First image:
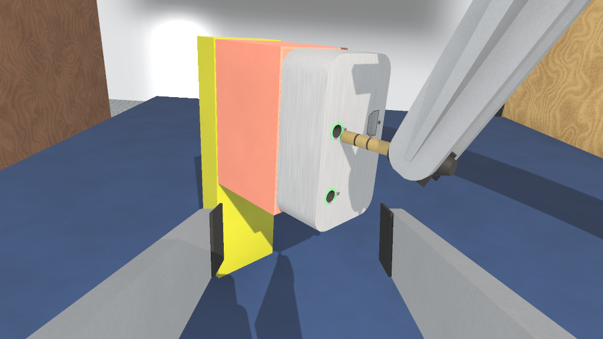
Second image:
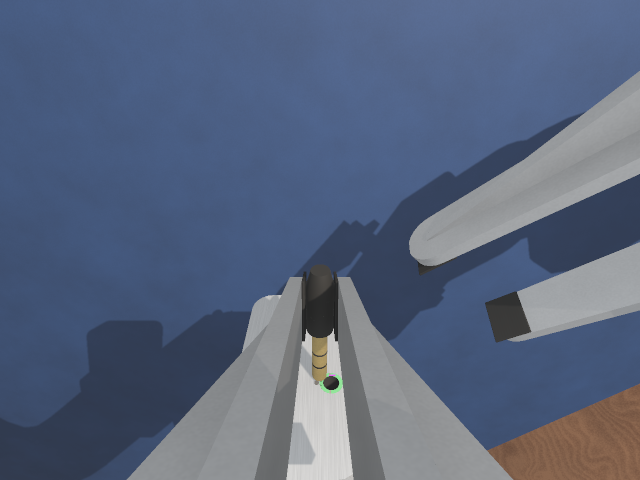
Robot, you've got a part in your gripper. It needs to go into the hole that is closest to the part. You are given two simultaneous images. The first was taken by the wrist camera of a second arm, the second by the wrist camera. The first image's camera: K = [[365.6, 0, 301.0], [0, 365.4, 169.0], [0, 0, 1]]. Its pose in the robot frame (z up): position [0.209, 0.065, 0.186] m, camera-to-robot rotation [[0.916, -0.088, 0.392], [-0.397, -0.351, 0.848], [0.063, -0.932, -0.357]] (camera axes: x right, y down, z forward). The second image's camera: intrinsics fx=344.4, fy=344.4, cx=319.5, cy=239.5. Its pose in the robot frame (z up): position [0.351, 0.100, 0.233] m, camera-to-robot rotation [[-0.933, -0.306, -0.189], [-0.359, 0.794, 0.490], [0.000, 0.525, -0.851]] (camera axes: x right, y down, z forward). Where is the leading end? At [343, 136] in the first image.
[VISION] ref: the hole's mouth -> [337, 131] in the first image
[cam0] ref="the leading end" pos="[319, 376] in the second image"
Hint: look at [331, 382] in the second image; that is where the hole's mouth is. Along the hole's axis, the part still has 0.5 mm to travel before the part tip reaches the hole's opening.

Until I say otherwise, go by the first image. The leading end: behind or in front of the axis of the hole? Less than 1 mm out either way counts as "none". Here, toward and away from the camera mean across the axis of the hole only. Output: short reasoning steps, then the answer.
The first image: leading end at [343, 136], hole at [337, 131]
The second image: leading end at [319, 376], hole at [331, 382]
Let g be the gap along the axis, d the offset away from the first image's camera, and s the offset downward in the first image
s ≈ 1.3 mm
In the first image it looks 3.9 mm out along the axis: 0.79 g + 0.61 d = 3.9
In the second image it looks -5.2 mm across the axis (right is positive): -0.96 d + 0.27 s = -5.2
Solving: g = 0.5 mm, d = 5.8 mm
Final answer: behind

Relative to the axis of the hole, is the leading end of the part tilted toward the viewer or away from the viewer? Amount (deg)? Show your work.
If it were straight, the part would be seen about 54° from end-on
It's seen about 53° from end-on
Its rear end leans 54 - 53 = 1° toward the viewer, so its leading end points away from the viewer
Final answer: away, 1 degree
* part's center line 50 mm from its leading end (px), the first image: [434, 162]
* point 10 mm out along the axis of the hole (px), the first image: [352, 136]
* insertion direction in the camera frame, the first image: [-0.70, -0.30, 0.65]
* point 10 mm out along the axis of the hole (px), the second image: [331, 367]
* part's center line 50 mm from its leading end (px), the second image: [320, 288]
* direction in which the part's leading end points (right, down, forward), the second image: [-0.01, 0.84, 0.54]
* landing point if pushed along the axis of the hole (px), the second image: [319, 376]
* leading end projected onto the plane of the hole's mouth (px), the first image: [342, 135]

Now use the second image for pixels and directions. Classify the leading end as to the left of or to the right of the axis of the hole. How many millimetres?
left, 5.2 mm

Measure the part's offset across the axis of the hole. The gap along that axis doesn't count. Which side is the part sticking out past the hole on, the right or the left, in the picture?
left
